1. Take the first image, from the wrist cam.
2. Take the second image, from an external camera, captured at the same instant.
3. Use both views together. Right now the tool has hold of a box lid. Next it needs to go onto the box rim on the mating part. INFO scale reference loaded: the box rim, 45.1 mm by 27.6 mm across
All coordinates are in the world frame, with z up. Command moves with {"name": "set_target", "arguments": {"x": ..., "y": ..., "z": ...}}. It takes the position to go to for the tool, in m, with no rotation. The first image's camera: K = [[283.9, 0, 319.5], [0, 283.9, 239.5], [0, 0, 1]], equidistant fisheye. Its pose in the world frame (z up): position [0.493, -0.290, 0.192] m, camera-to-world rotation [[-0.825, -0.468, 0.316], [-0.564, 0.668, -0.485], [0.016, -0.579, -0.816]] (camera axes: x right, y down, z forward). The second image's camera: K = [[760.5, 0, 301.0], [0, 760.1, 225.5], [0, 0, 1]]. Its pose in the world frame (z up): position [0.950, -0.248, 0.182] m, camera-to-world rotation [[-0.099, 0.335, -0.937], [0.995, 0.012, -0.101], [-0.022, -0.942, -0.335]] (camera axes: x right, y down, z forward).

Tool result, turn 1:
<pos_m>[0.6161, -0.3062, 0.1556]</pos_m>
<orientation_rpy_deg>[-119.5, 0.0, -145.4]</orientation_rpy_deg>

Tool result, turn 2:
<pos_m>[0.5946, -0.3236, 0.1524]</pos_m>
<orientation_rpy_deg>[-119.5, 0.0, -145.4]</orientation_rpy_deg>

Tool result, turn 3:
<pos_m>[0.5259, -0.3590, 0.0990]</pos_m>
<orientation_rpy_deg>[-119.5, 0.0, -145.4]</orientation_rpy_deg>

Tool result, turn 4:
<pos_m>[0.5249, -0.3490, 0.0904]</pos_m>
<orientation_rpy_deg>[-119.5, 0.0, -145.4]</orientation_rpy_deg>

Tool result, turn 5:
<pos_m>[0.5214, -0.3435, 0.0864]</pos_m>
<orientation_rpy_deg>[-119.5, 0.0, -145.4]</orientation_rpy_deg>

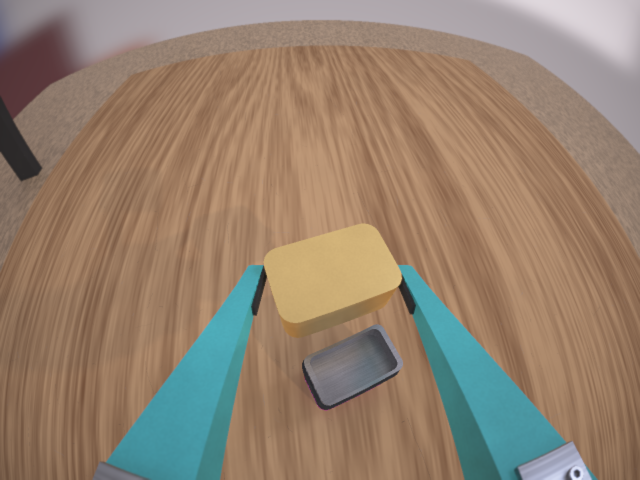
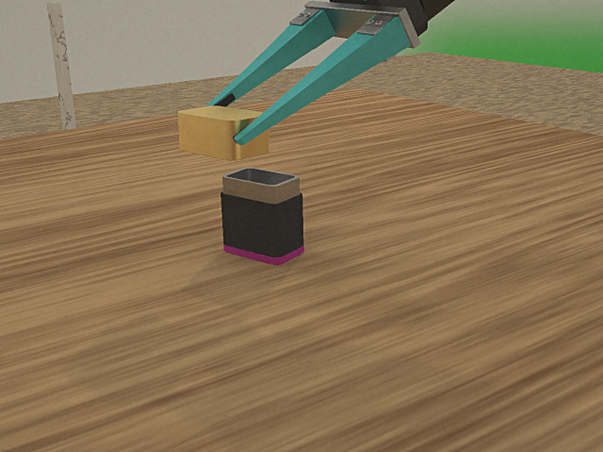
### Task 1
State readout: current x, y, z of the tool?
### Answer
[0.5214, -0.3435, 0.0864]
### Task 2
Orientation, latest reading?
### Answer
[-119.5, 0.0, -145.4]
